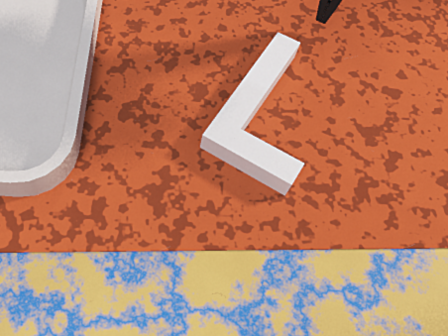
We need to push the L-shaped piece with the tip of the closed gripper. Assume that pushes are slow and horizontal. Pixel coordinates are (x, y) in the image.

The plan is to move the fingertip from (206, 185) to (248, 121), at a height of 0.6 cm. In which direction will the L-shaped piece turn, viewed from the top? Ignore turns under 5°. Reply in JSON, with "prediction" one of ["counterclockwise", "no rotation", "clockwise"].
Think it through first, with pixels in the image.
In the image, it goes mostly up.
The center of mass is at (254, 112).
The push's line passes through the center of mass.
Pushing up, through the center of mass, slides it with almost no turn.
Answer: {"prediction": "no rotation"}
